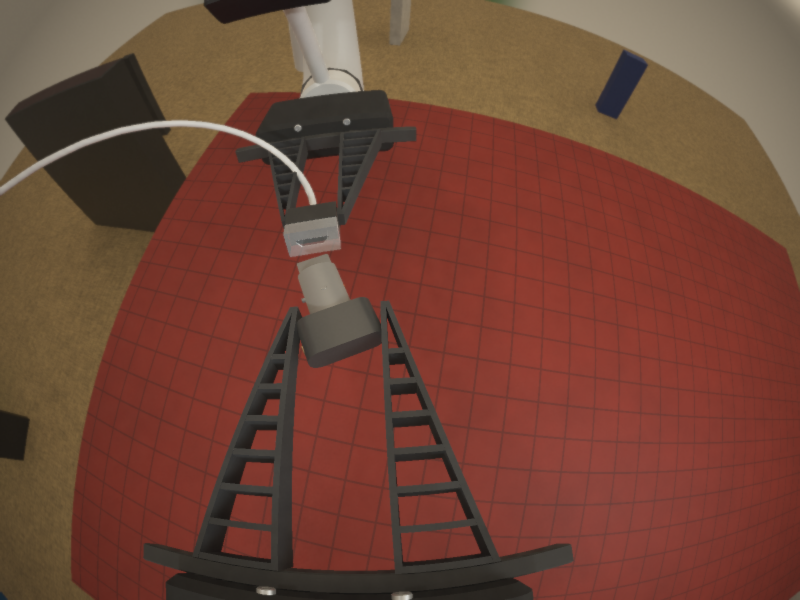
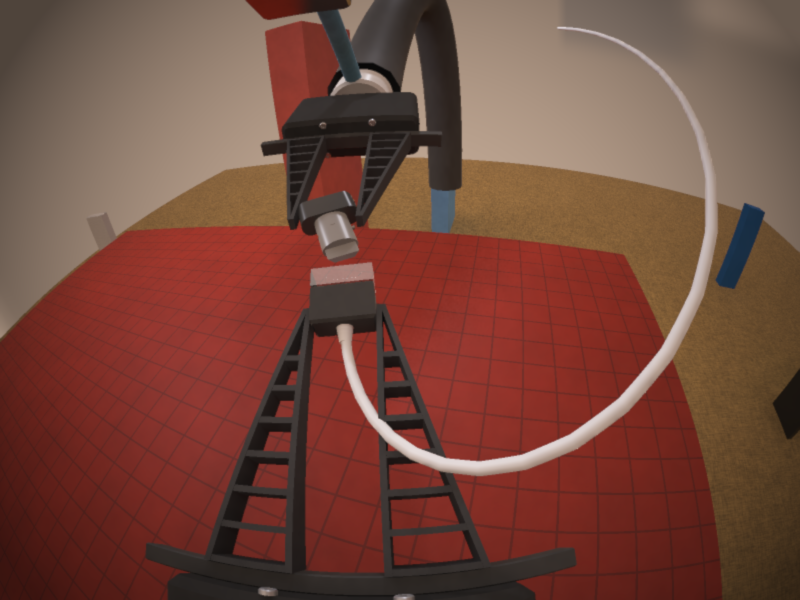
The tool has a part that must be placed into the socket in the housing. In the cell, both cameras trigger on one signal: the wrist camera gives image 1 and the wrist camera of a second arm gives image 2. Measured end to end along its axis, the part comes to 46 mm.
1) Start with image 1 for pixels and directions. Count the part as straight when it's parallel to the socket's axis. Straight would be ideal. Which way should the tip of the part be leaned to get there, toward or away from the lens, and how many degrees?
Away from the lens, 6°
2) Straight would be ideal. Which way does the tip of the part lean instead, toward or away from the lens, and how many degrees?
Toward the lens, 6°
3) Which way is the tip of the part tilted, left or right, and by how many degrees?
Left, 16 degrees
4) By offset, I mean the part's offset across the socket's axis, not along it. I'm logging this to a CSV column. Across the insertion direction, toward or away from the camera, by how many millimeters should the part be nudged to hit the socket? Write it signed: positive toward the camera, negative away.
2.0
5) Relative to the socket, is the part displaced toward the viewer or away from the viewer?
Away from the viewer
